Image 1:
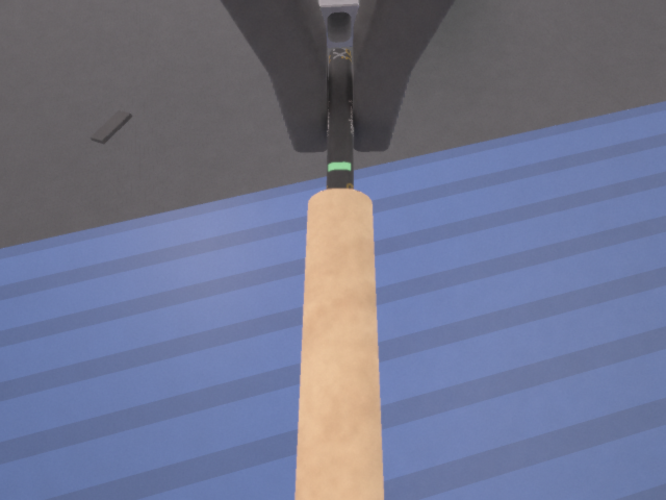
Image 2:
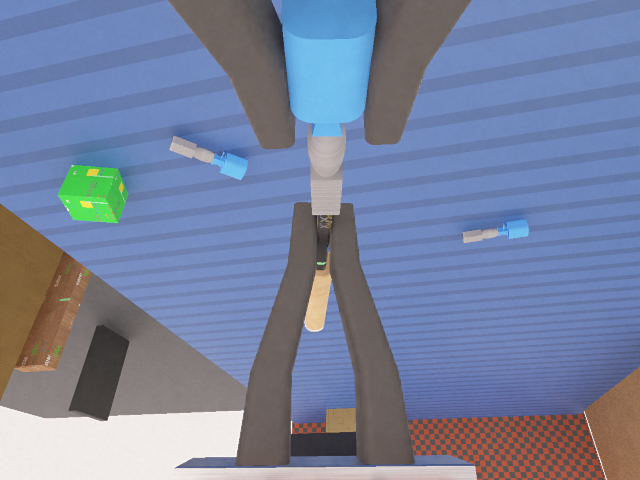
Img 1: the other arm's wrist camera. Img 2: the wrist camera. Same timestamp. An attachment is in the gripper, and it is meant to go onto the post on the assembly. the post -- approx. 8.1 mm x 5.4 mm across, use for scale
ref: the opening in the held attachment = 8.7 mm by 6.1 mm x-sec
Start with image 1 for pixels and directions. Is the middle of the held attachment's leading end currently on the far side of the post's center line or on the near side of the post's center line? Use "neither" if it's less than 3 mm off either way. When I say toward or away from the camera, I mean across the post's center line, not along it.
neither
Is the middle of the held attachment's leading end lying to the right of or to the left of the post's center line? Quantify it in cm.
0.03 cm left
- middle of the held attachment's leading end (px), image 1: (339, 27)
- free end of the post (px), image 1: (340, 63)
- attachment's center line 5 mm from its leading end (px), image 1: (338, 14)
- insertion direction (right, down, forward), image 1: [-0.01, 0.88, -0.47]
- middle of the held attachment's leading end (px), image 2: (325, 200)
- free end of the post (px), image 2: (324, 214)
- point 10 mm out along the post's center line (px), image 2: (326, 199)
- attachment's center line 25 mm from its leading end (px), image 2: (326, 158)
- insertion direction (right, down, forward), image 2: [-0.04, 0.48, 0.88]
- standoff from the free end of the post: 1.15 cm
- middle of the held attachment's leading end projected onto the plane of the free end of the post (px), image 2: (324, 217)
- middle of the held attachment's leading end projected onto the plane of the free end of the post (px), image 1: (339, 58)
